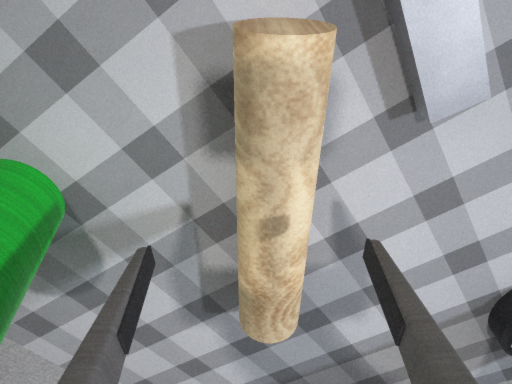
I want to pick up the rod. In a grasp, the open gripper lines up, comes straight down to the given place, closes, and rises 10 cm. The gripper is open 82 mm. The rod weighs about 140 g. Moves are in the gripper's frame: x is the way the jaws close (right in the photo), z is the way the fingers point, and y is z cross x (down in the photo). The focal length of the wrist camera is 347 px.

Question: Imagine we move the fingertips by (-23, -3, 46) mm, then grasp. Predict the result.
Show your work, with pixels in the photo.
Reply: Open fingertips: (127, 184) and (292, 178)
Their height above the table: 23 mm
Way in: a finger hits the rod at (297, 187).
Answer: A finger hits the rod on the way in.

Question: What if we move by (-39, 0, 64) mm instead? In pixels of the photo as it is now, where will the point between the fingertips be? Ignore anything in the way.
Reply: (184, 170)

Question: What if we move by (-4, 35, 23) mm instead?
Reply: (252, 269)

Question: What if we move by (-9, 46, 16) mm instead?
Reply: (242, 296)

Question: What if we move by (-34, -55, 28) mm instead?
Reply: (161, 91)
